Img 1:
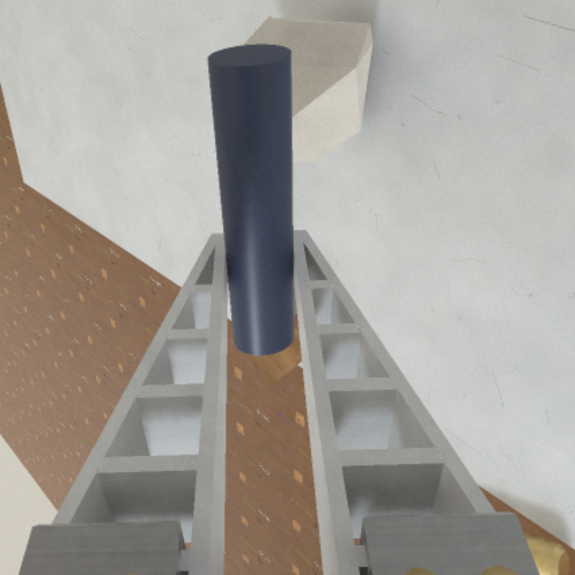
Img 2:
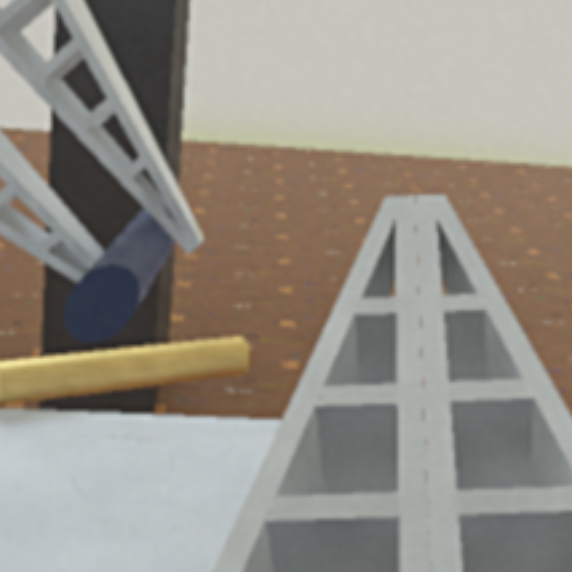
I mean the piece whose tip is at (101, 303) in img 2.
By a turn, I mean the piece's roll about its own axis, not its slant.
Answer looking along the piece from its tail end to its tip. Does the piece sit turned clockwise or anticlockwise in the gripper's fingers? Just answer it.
Clockwise
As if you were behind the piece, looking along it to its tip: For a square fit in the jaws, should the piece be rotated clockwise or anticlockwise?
Anticlockwise
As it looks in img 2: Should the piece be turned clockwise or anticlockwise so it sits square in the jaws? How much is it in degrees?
Clockwise, 8°
